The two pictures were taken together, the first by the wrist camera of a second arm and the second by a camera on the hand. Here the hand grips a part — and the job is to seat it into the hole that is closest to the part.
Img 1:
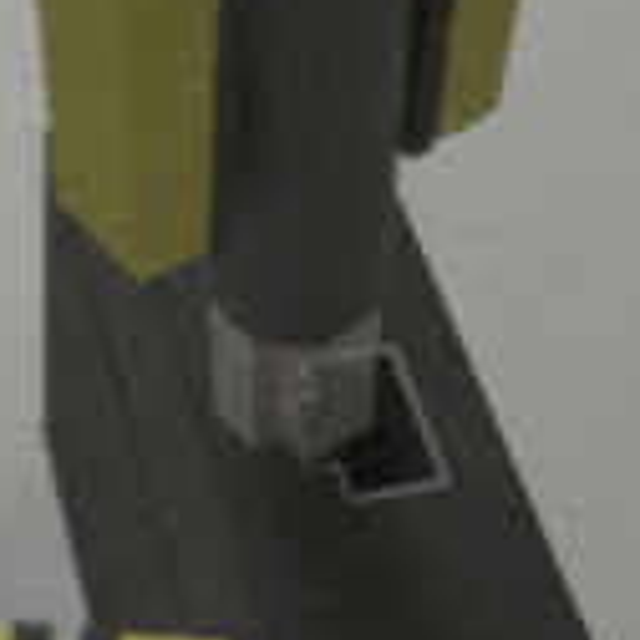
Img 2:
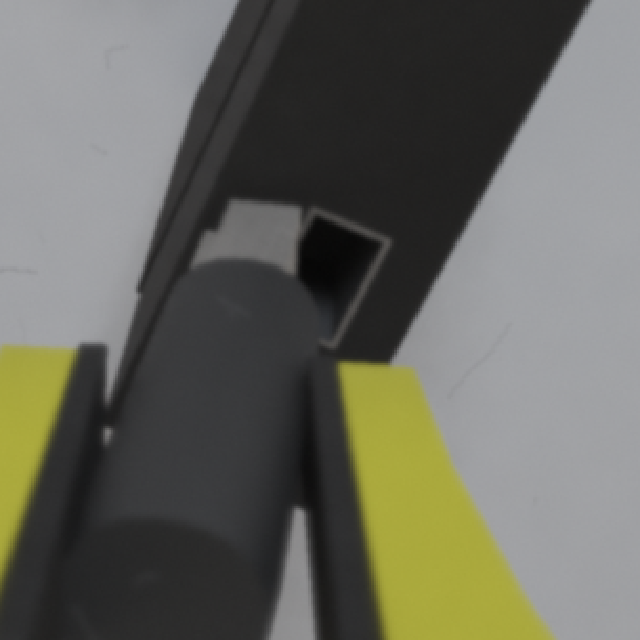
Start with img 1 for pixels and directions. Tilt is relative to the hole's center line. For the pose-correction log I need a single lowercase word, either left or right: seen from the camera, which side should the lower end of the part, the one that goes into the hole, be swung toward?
left

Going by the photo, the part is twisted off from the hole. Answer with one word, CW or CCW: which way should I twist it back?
CW

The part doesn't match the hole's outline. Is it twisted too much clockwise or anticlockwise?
anticlockwise

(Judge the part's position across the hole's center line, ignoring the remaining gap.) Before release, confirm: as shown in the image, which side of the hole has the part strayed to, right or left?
Left

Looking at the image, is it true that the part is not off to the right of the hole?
Yes

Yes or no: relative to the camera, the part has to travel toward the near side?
No
